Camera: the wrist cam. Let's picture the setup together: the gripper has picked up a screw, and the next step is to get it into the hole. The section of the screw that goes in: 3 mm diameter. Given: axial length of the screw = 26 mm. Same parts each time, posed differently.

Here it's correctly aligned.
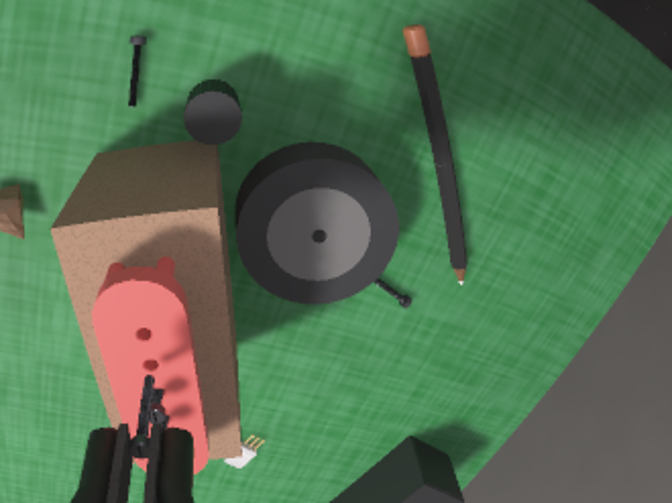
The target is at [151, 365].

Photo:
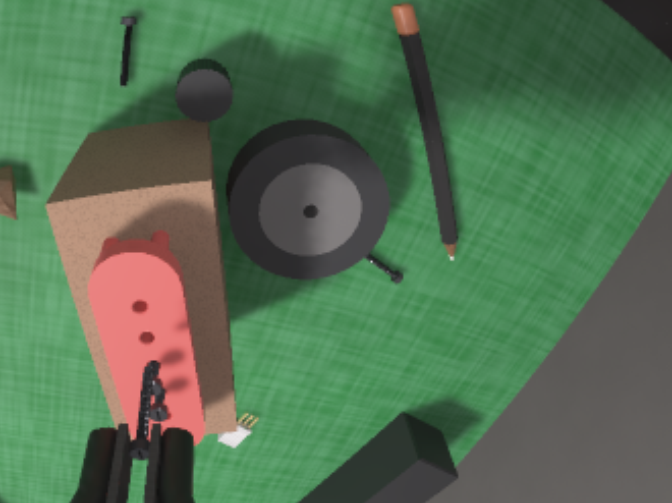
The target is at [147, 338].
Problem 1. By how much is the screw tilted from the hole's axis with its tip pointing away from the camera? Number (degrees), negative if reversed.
-9
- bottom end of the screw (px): [148, 368]
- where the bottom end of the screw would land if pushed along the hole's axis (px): [151, 341]

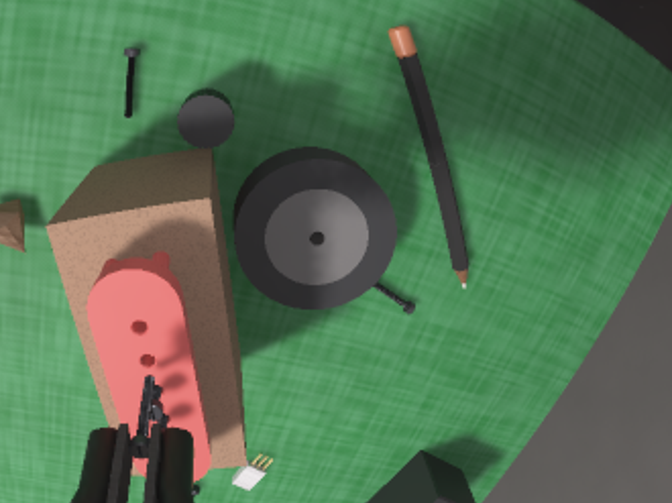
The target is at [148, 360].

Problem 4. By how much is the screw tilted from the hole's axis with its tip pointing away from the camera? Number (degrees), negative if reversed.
-5
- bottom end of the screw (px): [149, 378]
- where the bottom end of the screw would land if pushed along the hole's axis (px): [151, 370]

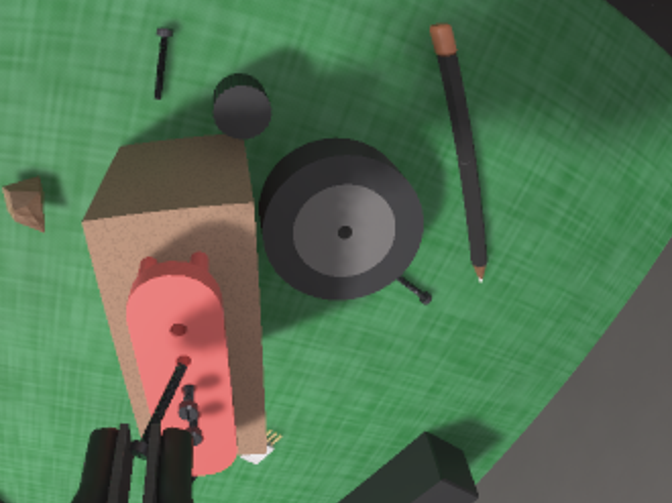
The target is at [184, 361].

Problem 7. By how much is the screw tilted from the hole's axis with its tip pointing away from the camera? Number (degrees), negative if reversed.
-23
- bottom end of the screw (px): [182, 365]
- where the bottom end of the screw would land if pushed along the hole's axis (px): [184, 345]

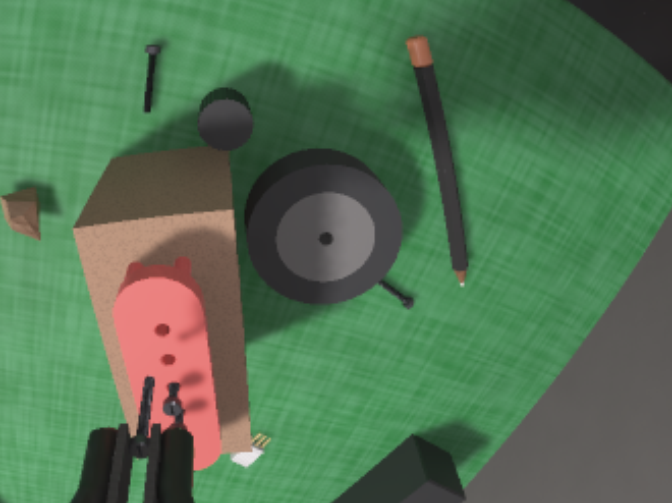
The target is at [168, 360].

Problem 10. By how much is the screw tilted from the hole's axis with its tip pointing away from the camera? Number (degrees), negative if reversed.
0
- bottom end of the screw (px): [149, 379]
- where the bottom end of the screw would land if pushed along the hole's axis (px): [153, 352]

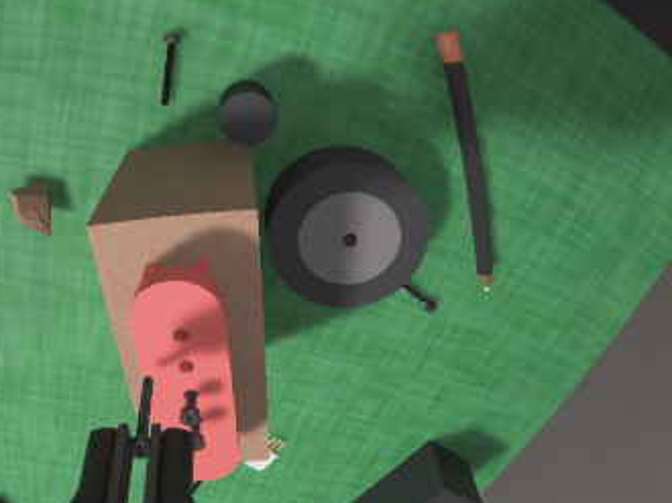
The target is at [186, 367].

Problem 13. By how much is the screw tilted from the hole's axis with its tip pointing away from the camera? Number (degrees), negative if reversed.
2
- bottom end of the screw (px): [148, 379]
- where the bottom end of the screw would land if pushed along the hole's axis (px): [150, 368]

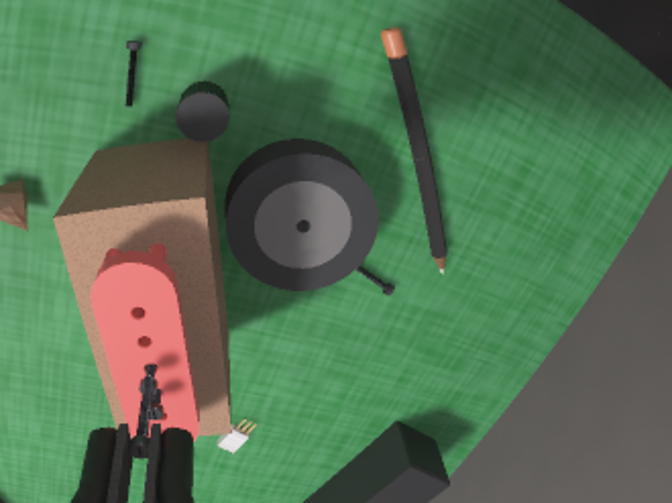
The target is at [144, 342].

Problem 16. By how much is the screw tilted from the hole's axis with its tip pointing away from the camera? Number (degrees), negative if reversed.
0
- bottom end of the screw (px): [149, 378]
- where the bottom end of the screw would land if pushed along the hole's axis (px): [155, 333]

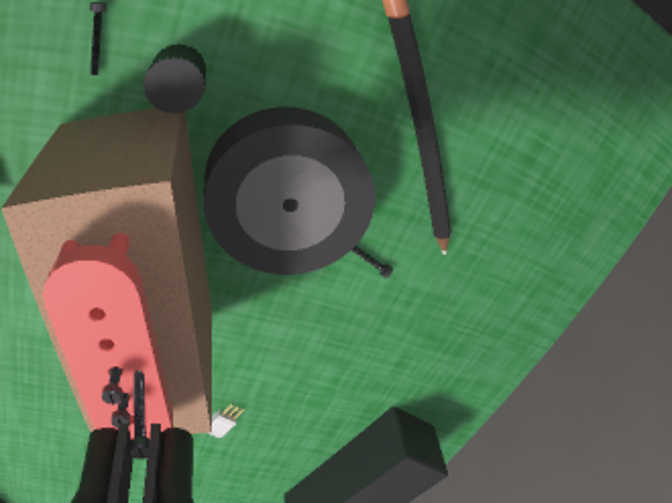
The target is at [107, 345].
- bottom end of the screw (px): [138, 374]
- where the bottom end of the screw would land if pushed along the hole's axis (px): [140, 358]
